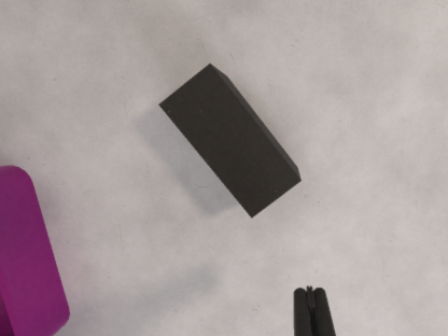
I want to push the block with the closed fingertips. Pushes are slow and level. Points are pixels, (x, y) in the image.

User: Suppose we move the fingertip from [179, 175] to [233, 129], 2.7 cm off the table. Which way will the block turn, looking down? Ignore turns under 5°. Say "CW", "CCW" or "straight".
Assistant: CW
